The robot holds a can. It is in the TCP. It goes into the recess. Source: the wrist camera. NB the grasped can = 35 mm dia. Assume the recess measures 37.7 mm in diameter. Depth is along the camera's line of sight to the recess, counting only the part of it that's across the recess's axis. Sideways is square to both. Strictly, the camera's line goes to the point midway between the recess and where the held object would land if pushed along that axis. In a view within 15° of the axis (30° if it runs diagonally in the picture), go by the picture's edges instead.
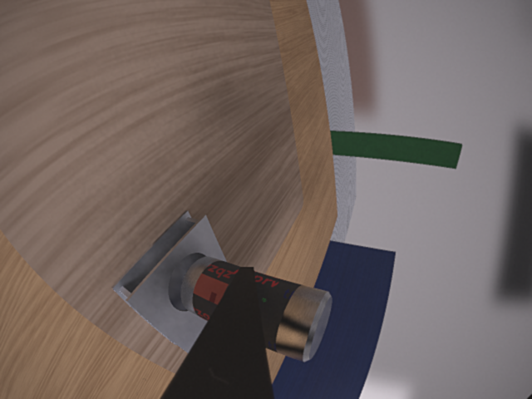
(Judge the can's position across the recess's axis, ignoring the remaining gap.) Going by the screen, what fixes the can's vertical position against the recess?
Bring it lower
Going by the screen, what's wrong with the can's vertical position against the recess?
It's high
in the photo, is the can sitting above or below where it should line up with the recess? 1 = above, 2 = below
1
